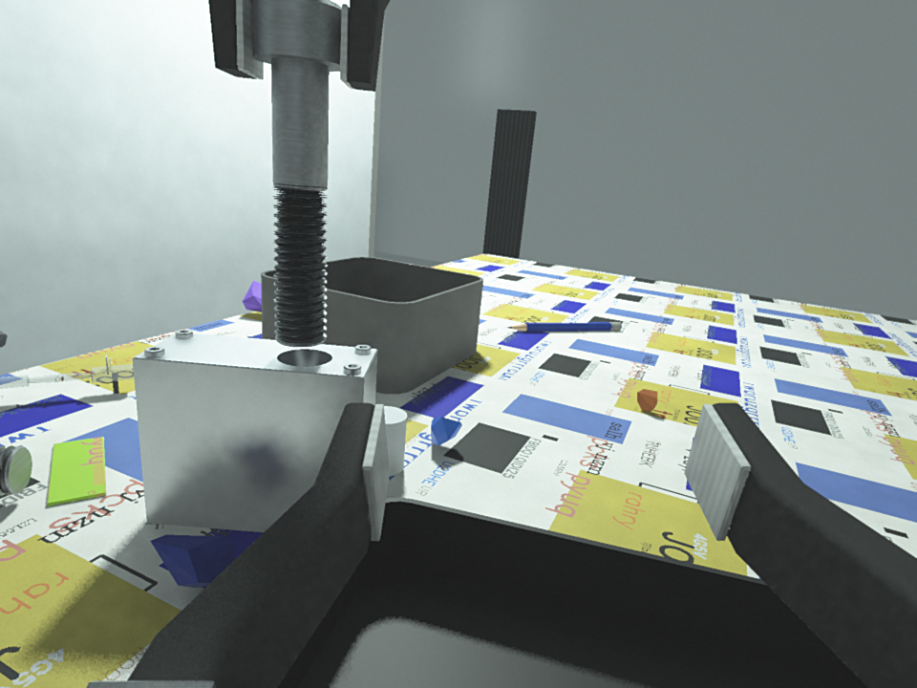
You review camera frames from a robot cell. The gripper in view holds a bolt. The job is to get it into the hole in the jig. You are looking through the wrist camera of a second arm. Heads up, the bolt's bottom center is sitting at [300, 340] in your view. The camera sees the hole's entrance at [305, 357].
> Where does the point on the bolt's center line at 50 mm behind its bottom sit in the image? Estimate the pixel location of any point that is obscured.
[300, 211]
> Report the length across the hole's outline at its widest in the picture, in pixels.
56 px
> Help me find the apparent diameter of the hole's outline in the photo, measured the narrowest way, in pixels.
18 px
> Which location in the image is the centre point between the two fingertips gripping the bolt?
[299, 80]
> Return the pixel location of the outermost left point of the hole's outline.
[276, 357]
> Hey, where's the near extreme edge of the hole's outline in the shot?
[305, 366]
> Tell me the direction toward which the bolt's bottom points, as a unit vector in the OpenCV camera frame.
[-0.08, 0.95, 0.30]
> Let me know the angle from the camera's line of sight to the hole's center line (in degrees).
71 degrees
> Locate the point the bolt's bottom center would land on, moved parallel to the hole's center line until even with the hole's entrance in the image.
[300, 356]
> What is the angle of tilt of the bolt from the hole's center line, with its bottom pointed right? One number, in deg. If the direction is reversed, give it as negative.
0
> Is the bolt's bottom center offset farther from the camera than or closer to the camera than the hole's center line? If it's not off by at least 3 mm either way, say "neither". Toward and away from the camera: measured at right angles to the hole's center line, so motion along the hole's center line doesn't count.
neither
